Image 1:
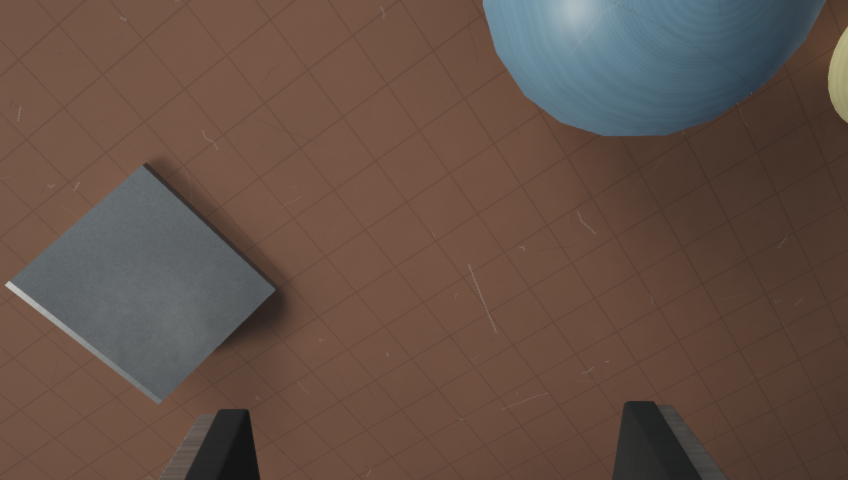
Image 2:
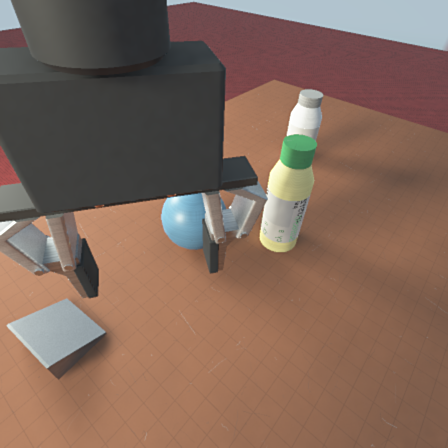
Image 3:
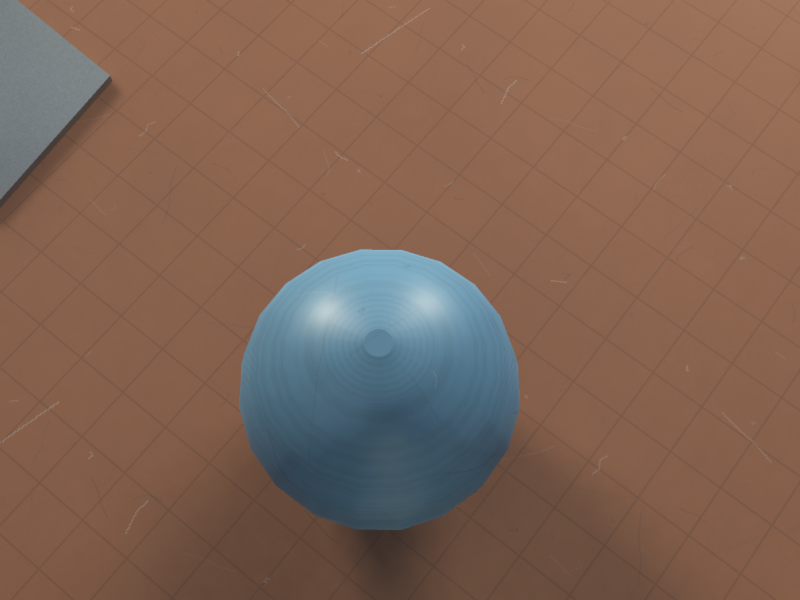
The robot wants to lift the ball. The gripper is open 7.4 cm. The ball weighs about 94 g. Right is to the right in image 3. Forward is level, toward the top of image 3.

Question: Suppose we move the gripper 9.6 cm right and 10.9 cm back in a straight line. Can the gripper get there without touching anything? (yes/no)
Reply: no
